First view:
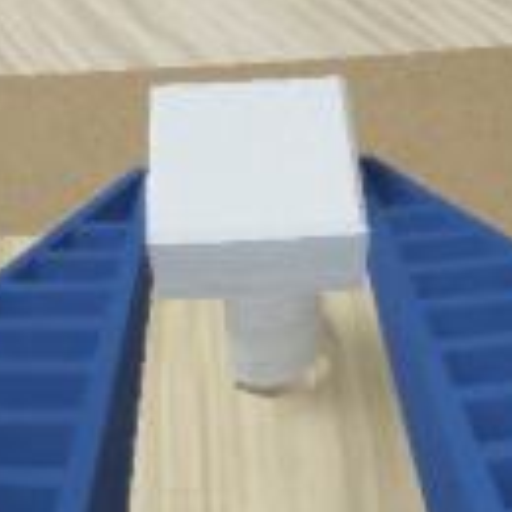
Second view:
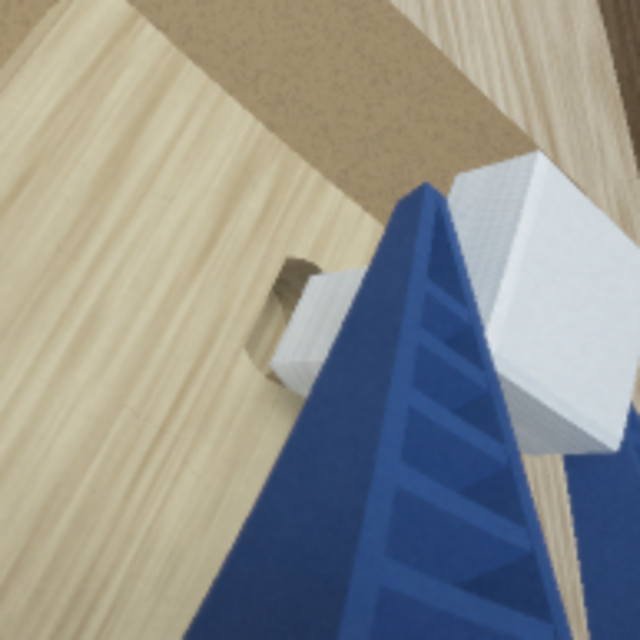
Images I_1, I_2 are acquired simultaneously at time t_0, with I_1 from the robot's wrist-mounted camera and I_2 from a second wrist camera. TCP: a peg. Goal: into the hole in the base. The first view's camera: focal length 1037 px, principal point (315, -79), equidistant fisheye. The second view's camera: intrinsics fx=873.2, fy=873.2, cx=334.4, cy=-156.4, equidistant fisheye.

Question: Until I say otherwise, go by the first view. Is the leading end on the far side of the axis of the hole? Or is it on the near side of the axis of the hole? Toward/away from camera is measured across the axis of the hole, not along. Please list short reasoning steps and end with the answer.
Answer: The first view: leading end at (263, 336), hole at (272, 342)
The second view: leading end at (317, 336), hole at (295, 322)
Let g be the gap along the axis, d the offset away from the first view's camera, and s the offset to the right in the first view
s ≈ -1.3 mm
In the first view it looks 1.0 mm out along the axis: 0.5 g + 0.87 d + 0.01 s = 1.0
In the second view it looks 2.3 mm across the axis (down is positive): -0.81 d + 0.58 s = 2.3
Solving: g = 8.6 mm, d = -3.8 mm
So: Near side
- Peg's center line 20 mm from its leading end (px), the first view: (259, 265)
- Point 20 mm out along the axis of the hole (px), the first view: (269, 276)
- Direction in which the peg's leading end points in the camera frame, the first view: [-0.01, 0.80, 0.60]
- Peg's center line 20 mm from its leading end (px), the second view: (418, 327)
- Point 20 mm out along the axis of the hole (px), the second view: (387, 313)
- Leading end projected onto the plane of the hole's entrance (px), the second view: (279, 338)
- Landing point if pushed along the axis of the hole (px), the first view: (265, 362)
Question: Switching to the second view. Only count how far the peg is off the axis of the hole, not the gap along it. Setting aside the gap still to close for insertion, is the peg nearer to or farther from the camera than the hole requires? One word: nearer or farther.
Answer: nearer
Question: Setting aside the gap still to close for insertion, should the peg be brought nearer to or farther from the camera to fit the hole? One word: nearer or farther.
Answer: farther
